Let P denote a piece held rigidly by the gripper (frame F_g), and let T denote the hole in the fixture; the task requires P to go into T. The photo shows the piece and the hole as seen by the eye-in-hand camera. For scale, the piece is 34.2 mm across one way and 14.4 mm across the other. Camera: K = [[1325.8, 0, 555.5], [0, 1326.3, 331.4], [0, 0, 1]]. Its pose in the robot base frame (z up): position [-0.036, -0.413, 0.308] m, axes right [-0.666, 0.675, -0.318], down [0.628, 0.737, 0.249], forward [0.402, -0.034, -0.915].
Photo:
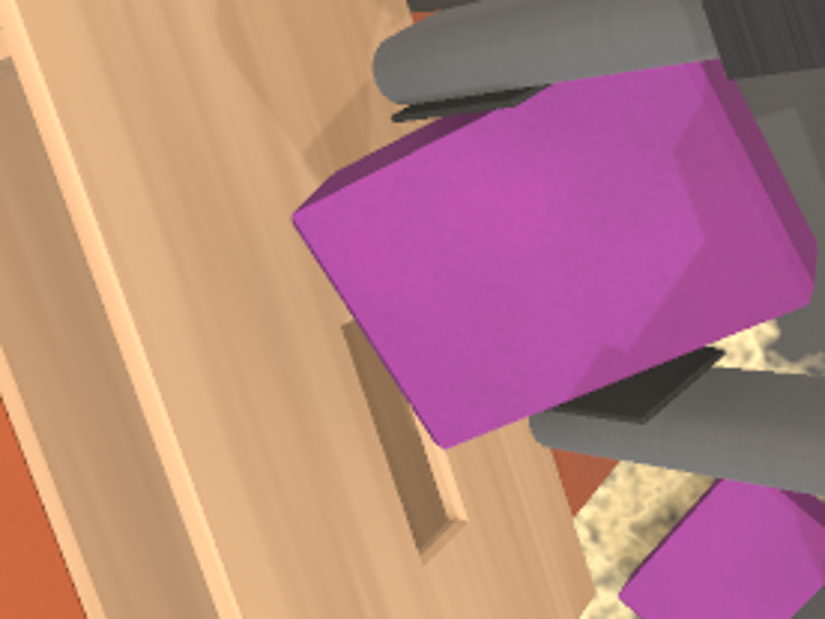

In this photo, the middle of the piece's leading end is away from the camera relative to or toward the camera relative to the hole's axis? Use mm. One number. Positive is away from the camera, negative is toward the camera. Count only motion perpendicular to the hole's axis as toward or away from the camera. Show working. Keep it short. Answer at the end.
Leading end at (380, 313), hole at (407, 426)
Gap along the axis ≈ 12.9 mm
Pushed straight in, it lands at (294, 337)
Its miss has a component of 87.3 px toward the camera
Scale that way ≈ 3.84 px/mm
Offset = 87.3 / 3.84 = 22.7 mm
Final answer: -22.7
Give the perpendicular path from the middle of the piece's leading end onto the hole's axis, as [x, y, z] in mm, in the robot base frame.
[8.6, 16.9, -19.9]
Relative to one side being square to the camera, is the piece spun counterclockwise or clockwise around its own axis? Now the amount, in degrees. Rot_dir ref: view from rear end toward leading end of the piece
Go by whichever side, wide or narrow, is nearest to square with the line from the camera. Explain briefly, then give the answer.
Across its leading end, its midline runs from (311, 205) to (446, 416)
Square to the camera, that would run from (326, 196) to (434, 429)
So it's rolled about 15° counterclockwise
Final answer: counterclockwise, 15°
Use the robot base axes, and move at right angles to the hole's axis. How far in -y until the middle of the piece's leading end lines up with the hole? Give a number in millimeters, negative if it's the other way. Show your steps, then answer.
Move down in the image ≈ 15.4 mm, along [0.45, 0.88, 0.17]
Move away from the camera ≈ 22.8 mm, along [0.08, 0.15, -0.99]
y: 15.4 × 0.88 + 22.8 × 0.15 = 17.0 mm
Final answer: -17.0
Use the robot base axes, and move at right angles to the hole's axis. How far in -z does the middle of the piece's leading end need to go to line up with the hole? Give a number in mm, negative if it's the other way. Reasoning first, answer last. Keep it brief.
Move down in the image ≈ 15.4 mm, along [0.45, 0.88, 0.17]
Move away from the camera ≈ 22.8 mm, along [0.08, 0.15, -0.99]
z: 15.4 × 0.17 + 22.8 × -0.99 = -20.0 mm
Final answer: 20.0
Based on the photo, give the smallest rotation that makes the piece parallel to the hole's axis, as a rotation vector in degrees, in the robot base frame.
[0, 0, -8]
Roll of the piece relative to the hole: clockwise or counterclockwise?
counterclockwise
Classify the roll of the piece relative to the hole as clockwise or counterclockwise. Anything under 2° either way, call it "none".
counterclockwise
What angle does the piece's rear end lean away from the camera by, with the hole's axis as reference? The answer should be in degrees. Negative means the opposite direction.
-1
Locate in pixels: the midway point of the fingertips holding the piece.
(501, 238)
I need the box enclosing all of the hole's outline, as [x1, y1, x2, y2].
[344, 301, 463, 557]
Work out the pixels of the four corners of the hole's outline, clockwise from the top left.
(344, 325), (391, 301), (463, 517), (423, 557)
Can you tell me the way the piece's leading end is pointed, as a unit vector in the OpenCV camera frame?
[-0.85, 0.36, 0.38]
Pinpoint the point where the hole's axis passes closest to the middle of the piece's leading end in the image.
(486, 408)
